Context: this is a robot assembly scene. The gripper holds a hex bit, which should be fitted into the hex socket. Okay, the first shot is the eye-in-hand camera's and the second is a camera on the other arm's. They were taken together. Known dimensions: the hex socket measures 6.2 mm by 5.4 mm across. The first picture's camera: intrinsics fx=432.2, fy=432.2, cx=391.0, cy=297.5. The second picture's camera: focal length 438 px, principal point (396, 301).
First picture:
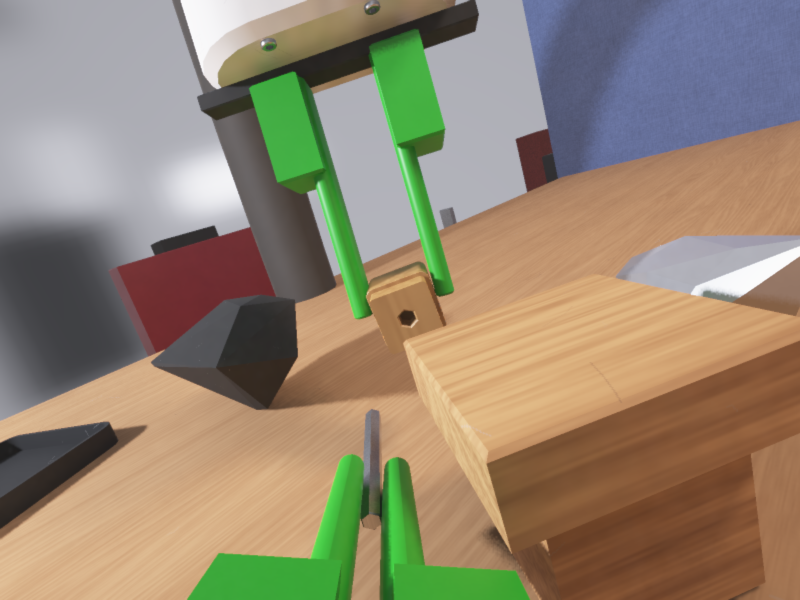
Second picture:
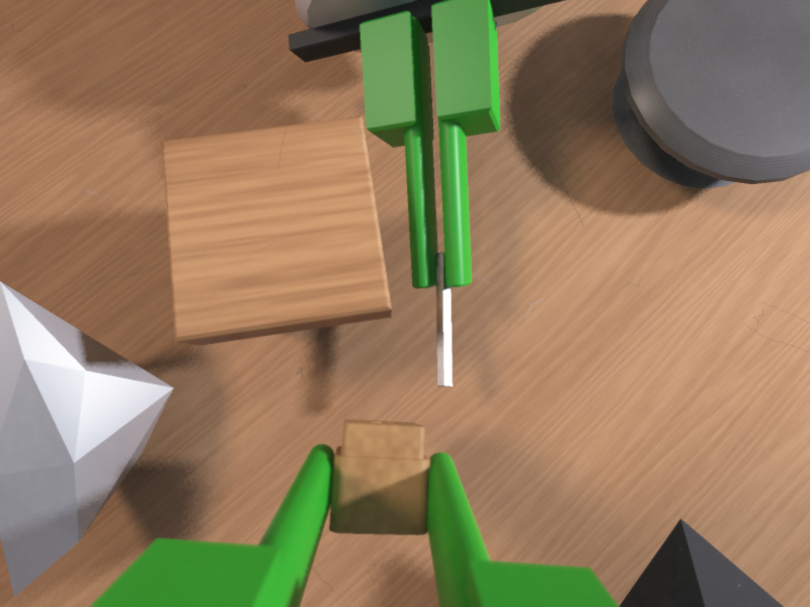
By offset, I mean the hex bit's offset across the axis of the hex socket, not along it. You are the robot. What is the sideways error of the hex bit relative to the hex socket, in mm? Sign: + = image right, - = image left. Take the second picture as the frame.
+17.9 mm
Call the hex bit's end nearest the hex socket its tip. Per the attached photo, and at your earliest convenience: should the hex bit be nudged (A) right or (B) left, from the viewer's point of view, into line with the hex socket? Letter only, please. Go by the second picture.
B
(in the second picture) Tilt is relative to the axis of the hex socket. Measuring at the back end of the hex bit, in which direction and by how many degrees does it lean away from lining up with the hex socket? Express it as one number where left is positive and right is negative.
+2°
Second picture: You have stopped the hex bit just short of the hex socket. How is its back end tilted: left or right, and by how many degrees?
Left, 2°
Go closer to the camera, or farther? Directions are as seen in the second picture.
Closer.
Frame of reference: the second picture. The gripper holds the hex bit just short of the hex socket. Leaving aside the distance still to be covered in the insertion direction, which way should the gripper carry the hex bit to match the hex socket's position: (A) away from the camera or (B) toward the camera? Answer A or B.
B
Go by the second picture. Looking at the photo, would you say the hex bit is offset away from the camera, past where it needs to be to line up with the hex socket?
Yes
